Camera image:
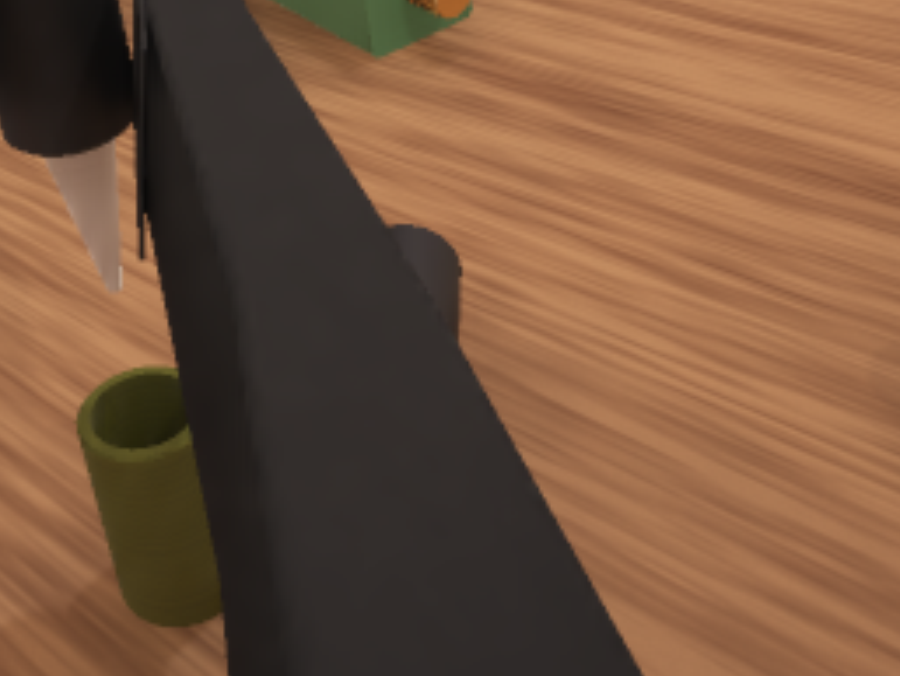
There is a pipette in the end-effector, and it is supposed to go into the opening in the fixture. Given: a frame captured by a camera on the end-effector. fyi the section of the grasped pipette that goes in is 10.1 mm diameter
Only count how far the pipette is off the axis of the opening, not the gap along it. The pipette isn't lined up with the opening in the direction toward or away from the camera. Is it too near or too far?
Too far
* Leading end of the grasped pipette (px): [114, 288]
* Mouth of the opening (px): [142, 409]
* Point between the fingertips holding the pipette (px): [44, 2]
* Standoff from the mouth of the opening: 16 mm
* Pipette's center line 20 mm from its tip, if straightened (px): [82, 154]
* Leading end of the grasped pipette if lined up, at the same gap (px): [118, 309]
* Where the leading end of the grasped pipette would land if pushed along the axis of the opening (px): [139, 386]
